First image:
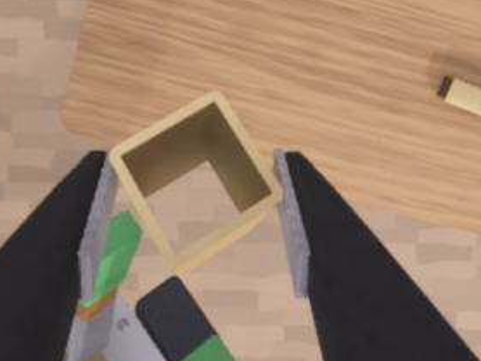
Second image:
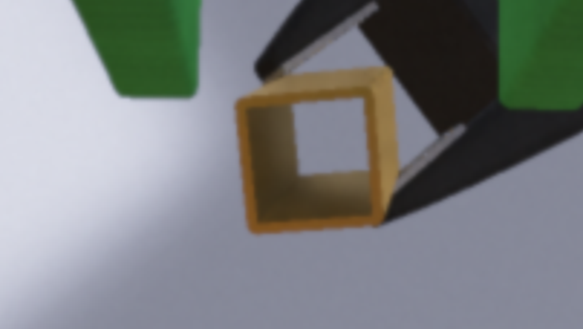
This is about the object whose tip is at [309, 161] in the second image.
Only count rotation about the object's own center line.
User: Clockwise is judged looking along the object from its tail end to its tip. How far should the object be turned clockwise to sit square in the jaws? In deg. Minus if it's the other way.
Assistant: 31.5
